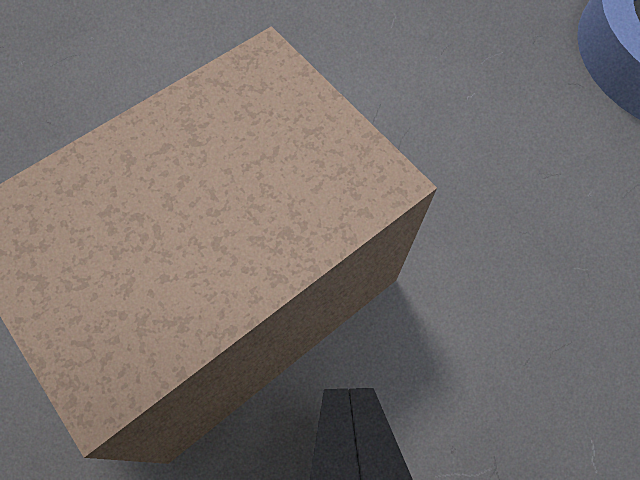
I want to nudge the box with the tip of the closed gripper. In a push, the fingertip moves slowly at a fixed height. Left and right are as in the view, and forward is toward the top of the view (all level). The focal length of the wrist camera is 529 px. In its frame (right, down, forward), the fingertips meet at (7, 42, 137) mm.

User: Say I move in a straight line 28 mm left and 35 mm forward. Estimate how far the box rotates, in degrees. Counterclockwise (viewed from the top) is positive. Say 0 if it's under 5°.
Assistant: 0

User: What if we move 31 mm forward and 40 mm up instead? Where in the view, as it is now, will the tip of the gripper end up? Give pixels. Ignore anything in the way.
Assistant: (357, 231)

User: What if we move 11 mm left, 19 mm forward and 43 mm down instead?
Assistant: (307, 360)

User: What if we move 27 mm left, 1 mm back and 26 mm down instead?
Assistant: (253, 418)

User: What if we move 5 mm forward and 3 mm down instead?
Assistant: (347, 387)

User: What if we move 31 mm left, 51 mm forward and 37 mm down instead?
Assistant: (254, 269)

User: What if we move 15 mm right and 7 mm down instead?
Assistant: (400, 408)

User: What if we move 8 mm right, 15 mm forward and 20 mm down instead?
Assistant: (368, 361)
